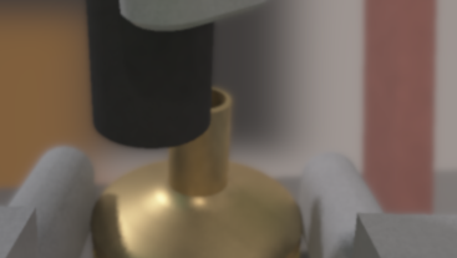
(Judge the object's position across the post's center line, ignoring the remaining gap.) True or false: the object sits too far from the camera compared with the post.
False
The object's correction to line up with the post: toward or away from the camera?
Away
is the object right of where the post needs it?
no
